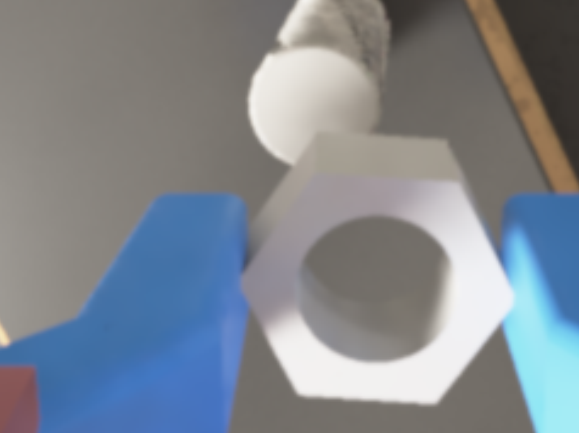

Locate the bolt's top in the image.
[314, 108]

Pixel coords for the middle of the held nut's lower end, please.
[372, 237]

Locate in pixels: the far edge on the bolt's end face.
[302, 168]

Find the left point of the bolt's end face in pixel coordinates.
[250, 95]

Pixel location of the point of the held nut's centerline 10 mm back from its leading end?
[376, 290]

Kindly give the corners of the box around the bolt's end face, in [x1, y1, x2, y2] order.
[250, 45, 378, 169]

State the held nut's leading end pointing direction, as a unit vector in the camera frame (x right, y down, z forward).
[0.00, -0.25, 0.97]

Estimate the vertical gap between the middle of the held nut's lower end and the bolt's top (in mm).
3

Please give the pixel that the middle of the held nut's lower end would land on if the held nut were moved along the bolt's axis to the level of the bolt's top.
[374, 225]

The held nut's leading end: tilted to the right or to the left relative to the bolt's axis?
Left

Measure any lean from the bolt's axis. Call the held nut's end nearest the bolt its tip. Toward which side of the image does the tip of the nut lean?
Left

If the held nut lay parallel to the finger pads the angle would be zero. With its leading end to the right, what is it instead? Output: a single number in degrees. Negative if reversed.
0

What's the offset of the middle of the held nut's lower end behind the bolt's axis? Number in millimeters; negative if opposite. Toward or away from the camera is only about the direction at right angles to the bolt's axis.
+10
